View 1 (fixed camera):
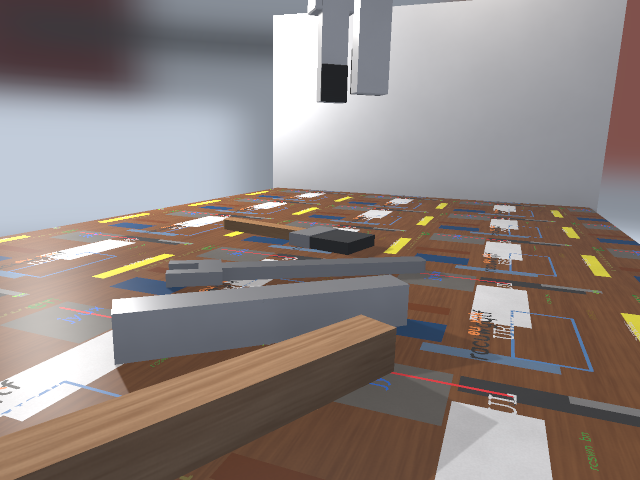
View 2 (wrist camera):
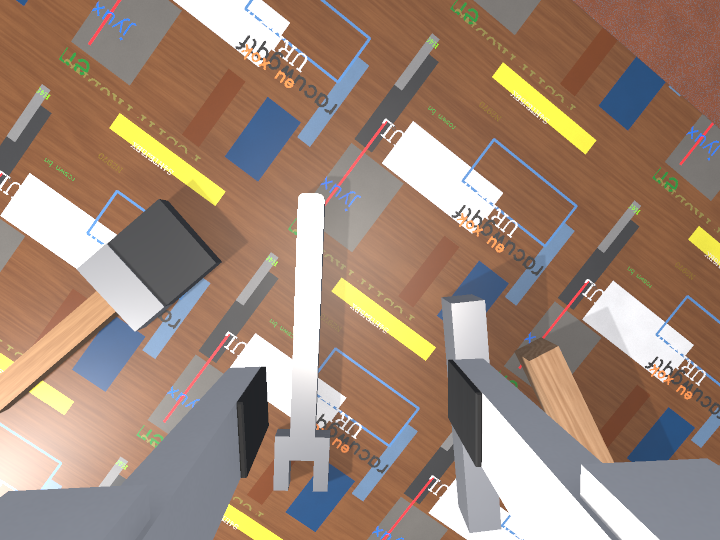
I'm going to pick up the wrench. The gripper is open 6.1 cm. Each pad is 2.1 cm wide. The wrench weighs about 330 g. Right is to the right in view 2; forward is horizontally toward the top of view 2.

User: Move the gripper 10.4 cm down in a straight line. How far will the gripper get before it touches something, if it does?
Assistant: All the way
